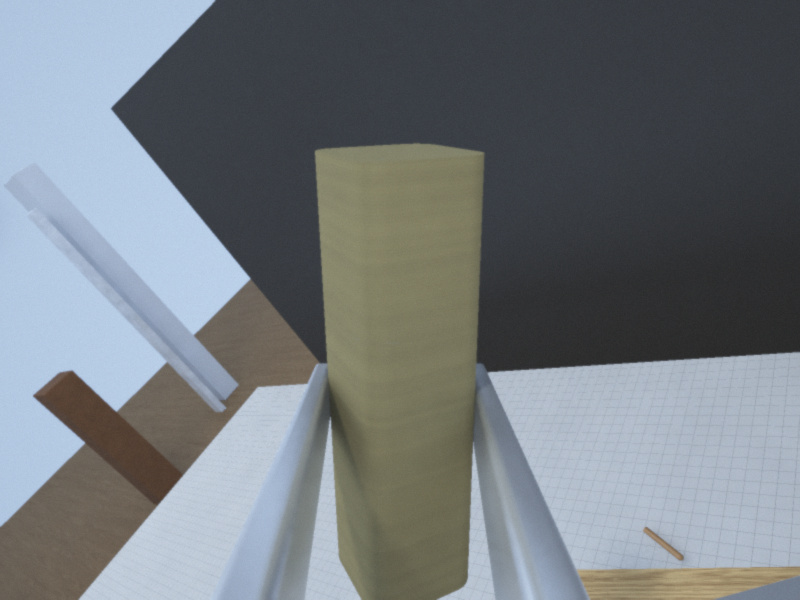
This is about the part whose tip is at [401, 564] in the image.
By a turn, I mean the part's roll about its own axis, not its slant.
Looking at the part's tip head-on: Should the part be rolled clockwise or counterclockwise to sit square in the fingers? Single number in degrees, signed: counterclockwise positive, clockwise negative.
27

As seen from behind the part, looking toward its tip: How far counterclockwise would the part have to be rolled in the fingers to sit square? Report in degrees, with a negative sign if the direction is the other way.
-27

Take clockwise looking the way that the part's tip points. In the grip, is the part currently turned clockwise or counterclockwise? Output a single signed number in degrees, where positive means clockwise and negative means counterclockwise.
-27

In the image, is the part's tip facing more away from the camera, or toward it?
away

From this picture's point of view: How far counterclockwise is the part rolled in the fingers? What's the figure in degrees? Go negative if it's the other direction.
27
